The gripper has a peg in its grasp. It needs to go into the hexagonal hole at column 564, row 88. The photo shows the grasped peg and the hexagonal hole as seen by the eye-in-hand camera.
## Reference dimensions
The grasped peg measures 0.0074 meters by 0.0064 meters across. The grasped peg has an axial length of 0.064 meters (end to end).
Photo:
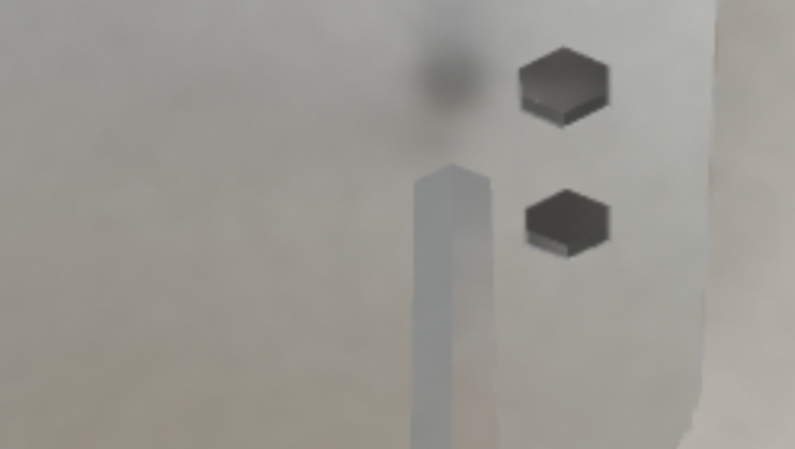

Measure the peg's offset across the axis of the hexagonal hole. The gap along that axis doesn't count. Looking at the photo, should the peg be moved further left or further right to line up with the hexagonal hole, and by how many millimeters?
Further right, 9.5 mm

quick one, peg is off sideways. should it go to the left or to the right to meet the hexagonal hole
to the right

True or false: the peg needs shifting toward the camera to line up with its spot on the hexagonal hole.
True
